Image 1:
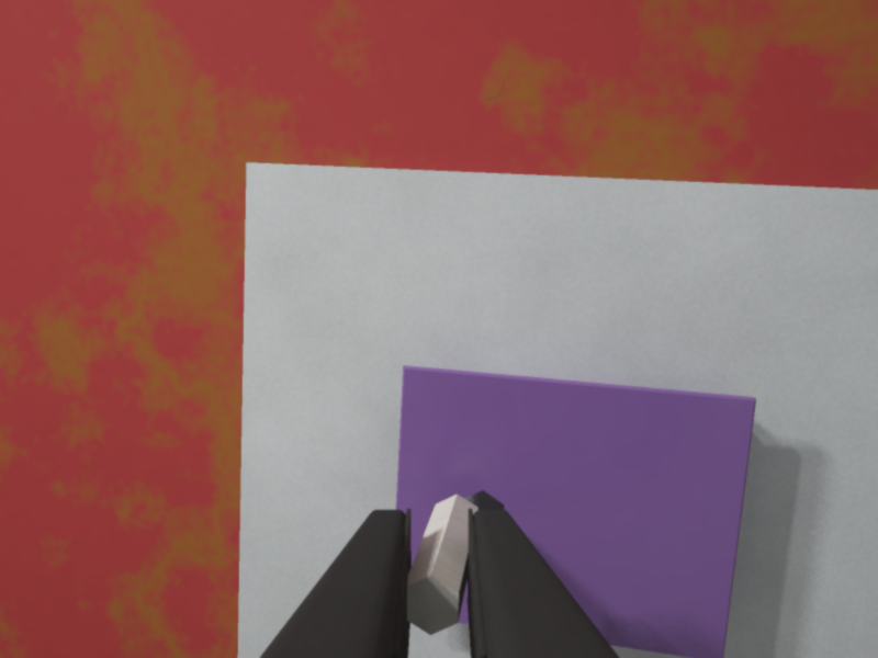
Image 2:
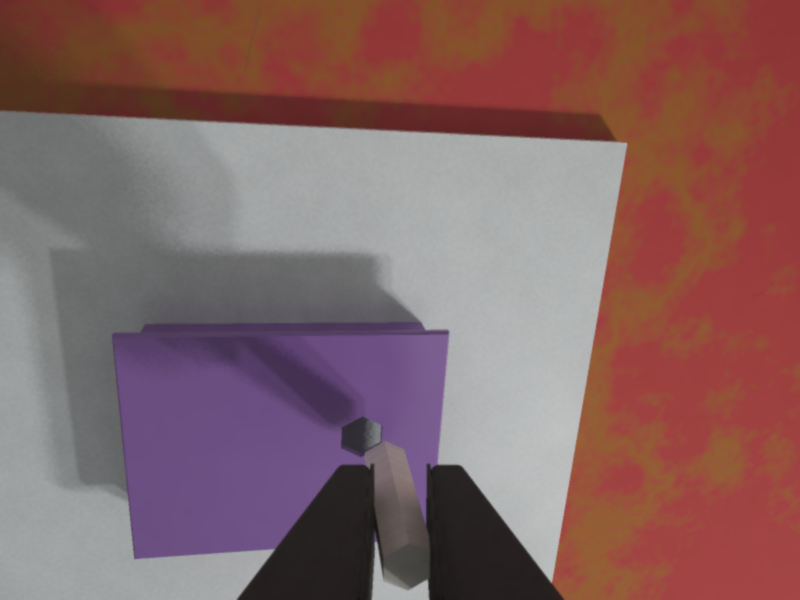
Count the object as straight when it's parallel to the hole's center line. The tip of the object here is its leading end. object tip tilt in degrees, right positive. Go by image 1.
-2
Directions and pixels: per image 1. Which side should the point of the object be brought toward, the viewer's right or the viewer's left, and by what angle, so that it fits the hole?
The viewer's right, 2°
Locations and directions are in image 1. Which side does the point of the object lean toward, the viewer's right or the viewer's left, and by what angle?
The viewer's left, 2°
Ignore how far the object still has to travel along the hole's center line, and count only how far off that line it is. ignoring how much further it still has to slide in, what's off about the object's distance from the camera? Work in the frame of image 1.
it's too close
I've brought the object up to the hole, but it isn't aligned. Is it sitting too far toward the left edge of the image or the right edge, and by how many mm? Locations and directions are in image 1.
The left edge, 4.2 mm
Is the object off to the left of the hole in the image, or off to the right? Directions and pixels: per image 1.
It's off to the left.
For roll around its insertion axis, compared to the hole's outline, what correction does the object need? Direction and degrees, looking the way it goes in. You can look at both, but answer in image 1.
Clockwise 3°
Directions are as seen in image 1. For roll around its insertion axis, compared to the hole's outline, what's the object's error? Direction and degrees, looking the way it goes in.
Counterclockwise 3°
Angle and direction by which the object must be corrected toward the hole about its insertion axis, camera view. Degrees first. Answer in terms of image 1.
3° clockwise
